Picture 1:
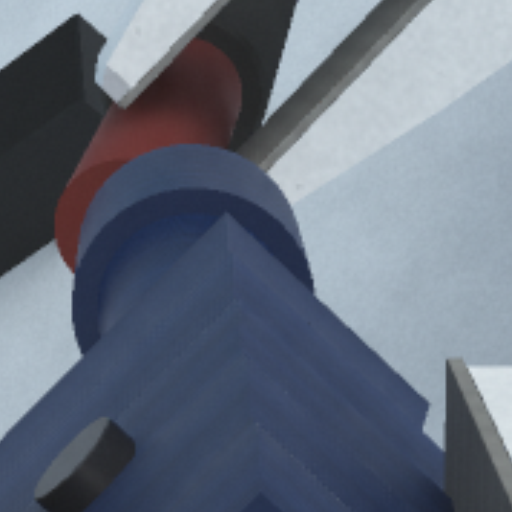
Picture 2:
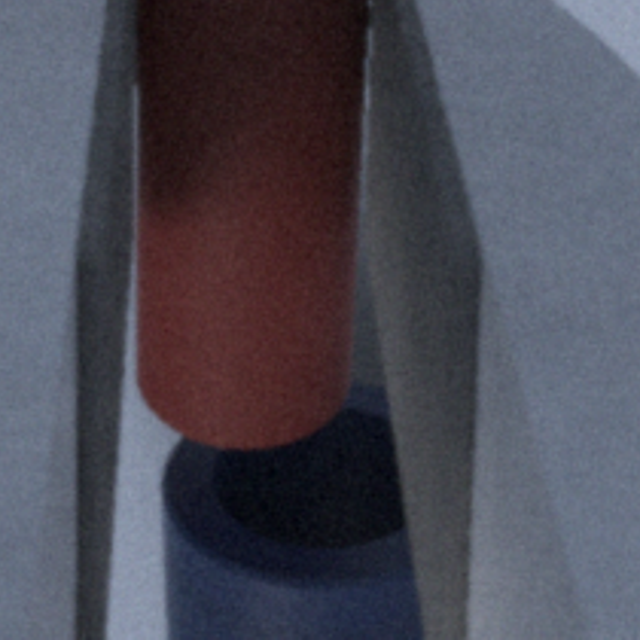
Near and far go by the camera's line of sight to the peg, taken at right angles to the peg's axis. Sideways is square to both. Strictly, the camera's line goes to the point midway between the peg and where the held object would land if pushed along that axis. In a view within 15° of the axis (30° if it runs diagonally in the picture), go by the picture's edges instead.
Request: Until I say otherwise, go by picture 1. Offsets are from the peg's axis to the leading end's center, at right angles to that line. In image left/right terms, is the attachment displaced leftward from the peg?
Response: No
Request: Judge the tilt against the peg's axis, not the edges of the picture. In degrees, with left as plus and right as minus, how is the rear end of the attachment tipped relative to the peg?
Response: -5°
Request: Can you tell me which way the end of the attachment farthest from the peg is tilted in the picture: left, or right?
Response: Right
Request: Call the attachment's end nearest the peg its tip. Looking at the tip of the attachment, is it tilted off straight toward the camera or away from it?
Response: Away
